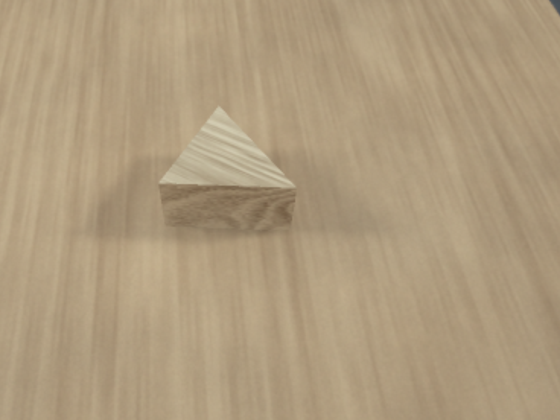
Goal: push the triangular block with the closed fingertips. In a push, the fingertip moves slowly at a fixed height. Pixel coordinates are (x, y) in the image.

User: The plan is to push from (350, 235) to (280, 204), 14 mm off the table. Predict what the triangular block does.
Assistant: It slides along with almost no turn.
